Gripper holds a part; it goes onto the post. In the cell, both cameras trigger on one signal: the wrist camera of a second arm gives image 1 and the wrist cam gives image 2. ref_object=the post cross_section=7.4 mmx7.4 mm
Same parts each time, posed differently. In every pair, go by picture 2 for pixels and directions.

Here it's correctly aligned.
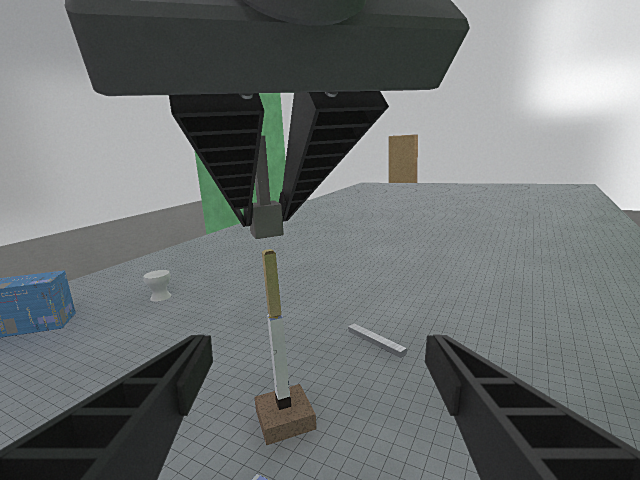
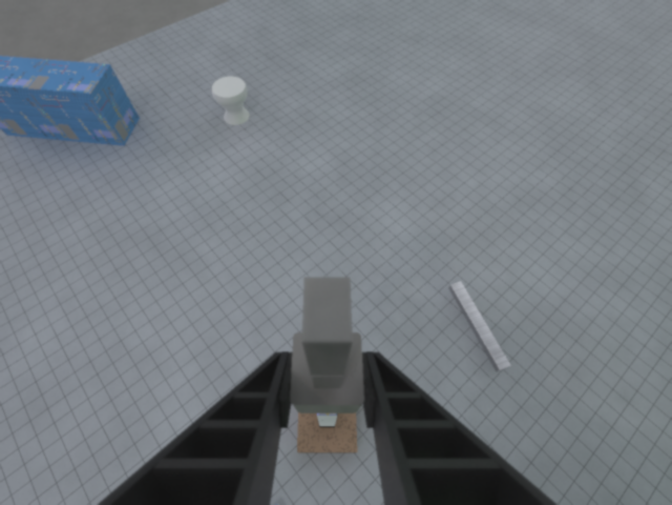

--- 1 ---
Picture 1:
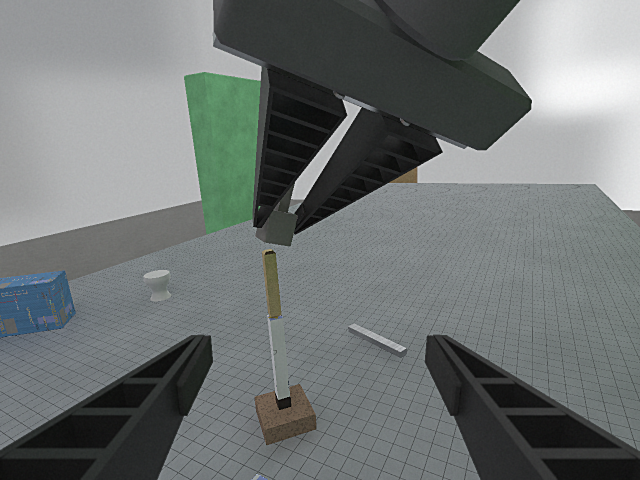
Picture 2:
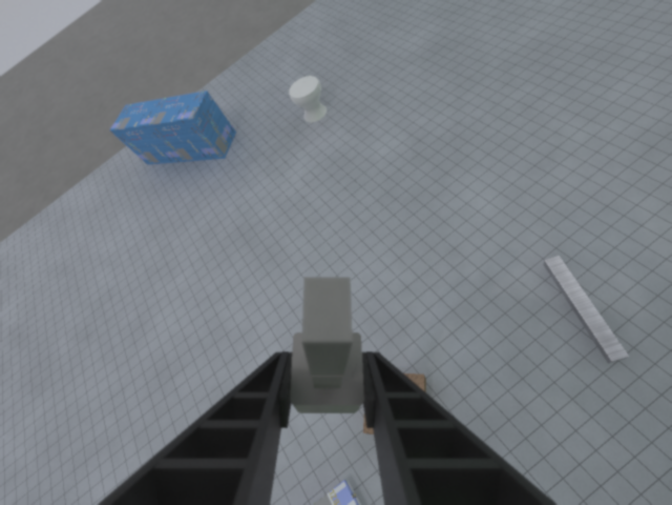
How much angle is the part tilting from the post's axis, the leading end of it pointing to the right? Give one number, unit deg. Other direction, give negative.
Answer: -19
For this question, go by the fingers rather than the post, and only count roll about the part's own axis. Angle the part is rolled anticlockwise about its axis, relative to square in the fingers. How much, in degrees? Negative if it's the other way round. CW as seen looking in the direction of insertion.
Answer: 0
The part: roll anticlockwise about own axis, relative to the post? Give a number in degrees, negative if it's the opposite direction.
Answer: 7
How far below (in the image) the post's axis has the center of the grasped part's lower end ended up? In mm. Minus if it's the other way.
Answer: 8.1
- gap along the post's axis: 7.4 mm

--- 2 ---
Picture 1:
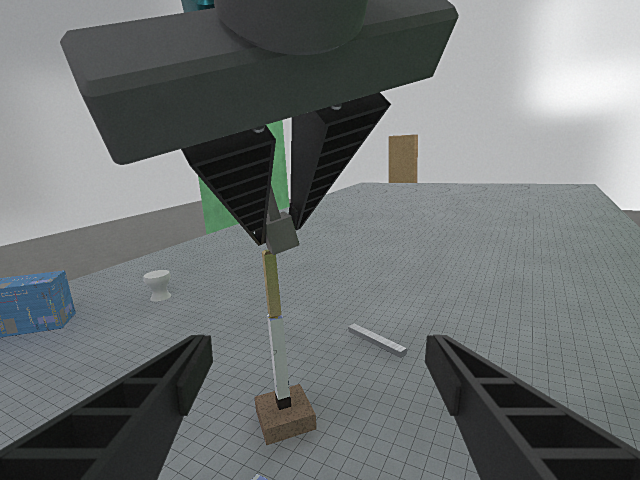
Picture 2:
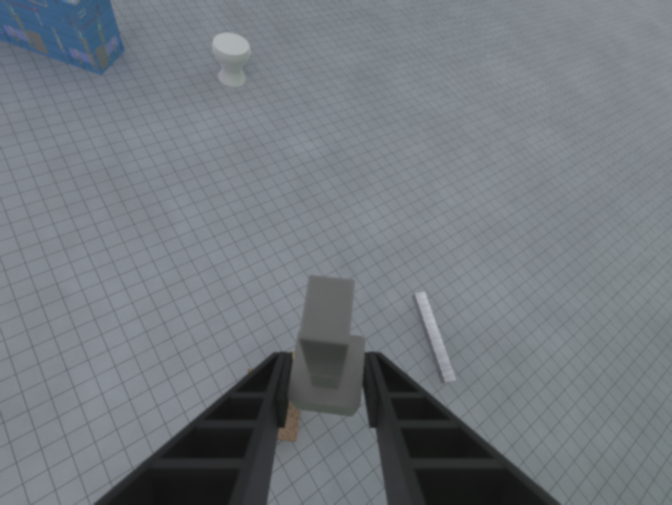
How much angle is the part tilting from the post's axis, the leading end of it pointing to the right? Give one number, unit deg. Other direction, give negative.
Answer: 12
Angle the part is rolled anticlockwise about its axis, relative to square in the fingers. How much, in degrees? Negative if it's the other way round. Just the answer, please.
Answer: -7
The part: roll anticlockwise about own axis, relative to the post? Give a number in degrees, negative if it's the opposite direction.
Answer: 0
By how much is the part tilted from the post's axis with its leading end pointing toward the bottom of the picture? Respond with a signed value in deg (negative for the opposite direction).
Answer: 1
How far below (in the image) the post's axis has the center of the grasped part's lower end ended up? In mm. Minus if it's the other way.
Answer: 5.0
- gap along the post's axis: 2.0 mm

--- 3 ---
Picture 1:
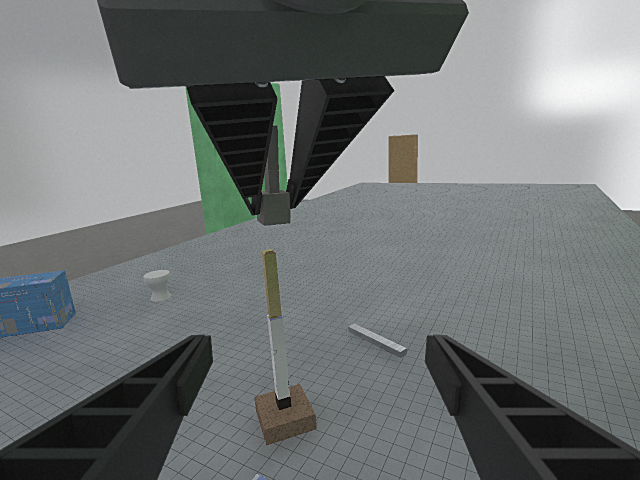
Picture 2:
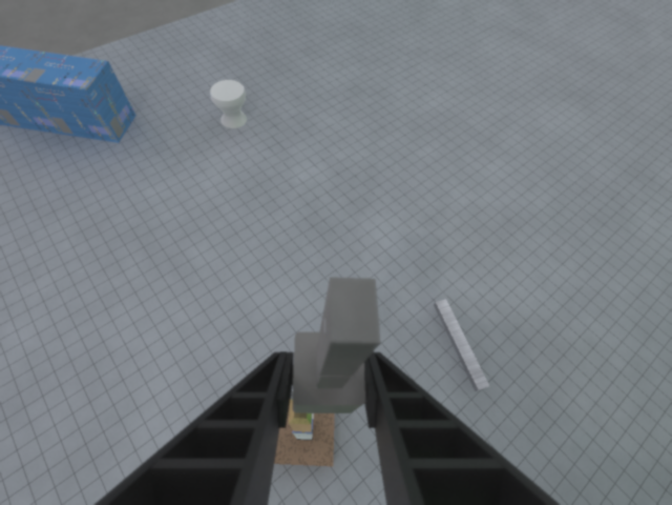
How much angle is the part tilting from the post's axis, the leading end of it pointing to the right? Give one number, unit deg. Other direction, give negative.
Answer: -3
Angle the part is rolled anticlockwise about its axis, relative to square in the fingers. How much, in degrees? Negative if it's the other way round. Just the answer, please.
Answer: 0
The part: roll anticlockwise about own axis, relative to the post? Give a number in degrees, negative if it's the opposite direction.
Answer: 3
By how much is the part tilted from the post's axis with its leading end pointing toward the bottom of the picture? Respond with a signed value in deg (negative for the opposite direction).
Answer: 0
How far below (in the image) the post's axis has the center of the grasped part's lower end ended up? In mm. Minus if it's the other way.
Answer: -6.6
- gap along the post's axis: 15.8 mm

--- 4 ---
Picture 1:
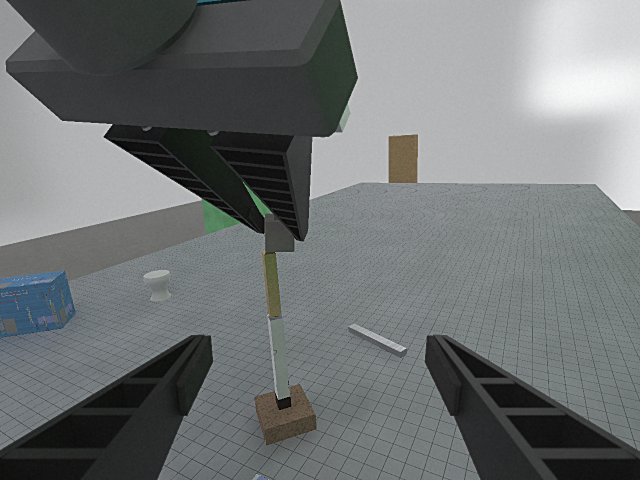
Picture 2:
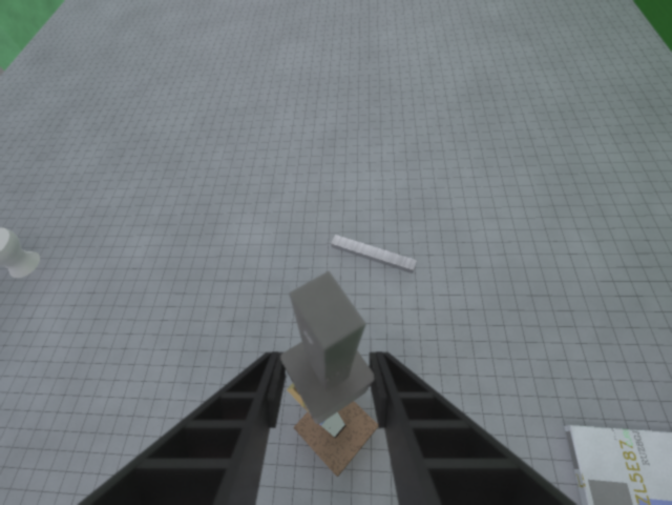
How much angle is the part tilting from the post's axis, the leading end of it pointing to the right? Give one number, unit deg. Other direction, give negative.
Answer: -6
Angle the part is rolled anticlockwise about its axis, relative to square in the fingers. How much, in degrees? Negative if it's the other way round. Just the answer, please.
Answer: 32
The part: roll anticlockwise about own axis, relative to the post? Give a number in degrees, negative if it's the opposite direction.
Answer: -14
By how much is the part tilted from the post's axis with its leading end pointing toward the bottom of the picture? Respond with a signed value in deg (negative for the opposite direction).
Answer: -1
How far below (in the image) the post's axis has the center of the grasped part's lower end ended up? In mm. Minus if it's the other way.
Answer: -1.4
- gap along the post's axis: 2.2 mm
